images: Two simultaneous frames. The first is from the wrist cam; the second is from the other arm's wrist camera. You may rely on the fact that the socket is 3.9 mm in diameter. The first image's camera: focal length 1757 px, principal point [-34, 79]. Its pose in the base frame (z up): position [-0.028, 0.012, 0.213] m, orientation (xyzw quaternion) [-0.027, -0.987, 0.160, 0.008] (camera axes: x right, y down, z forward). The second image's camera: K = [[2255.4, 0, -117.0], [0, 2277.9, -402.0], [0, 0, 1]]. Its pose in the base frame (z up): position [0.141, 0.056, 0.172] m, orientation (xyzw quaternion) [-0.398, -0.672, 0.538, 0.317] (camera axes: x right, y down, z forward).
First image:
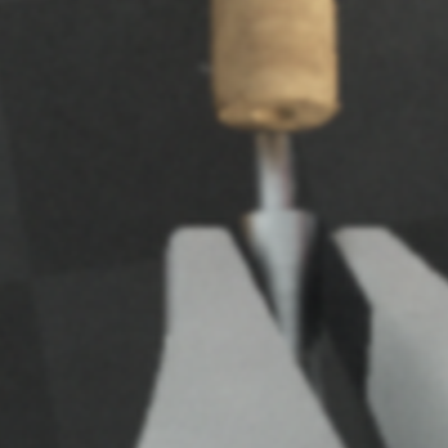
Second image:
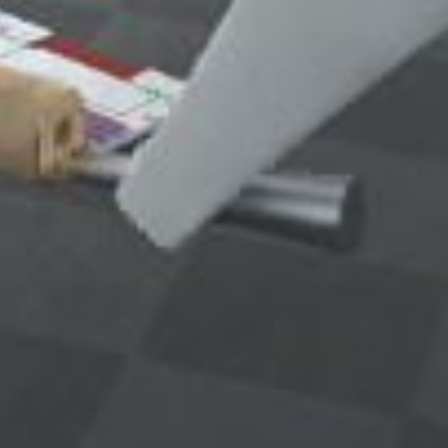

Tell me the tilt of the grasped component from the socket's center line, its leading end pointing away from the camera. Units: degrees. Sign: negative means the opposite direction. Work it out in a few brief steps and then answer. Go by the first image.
If it were straight, the grasped component would be seen about 73° from end-on
It's seen about 69° from end-on
Its tail end leans 73 - 69 = 4° toward the camera, so its leading end points away from the camera
Answer: 4
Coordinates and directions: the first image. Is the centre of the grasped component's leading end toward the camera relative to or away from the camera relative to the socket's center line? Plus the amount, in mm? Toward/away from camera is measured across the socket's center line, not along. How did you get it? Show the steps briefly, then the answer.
The first image: leading end at [270, 138], socket at [275, 114]
The second image: leading end at [73, 163], socket at [62, 135]
Let g be the gap along the axis, d the offset away from the first image's camera, and s the offset to the right in the first image
s ≈ -0.5 mm
In the first image it looks 2.1 mm out along the axis: 0.95 g + 0.3 d = 2.1
In the second image it looks 2.5 mm across the axis (down is positive): 0.78 d - 0.63 s = 2.5
Solving: g = 1.3 mm, d = 2.8 mm
Answer: 2.8 mm away
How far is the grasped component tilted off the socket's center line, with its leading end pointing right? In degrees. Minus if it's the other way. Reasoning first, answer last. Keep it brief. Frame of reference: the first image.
Leading end at [270, 138]
10 mm back along its center line: [278, 245]
If it were straight, that would be at [274, 248]
The difference has a component of 4.5 px right
At about 11.67 px/mm, that's 4.5 / 11.67 = 0.4 mm
Its tail end leans asin(0.4 / 10) = 2° that way, so its leading end points left
Answer: -2
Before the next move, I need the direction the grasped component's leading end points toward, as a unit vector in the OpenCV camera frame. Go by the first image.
[0.00, -0.92, 0.39]
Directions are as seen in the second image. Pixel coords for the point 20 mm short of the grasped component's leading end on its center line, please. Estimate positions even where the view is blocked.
[252, 197]
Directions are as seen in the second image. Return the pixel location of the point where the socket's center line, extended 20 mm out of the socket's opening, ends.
[239, 185]
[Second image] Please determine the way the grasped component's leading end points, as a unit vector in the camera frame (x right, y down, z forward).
[-0.84, -0.04, 0.53]
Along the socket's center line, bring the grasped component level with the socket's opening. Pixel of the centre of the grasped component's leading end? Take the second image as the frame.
[62, 160]
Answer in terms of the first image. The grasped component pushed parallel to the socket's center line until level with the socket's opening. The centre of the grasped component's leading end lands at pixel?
[270, 124]
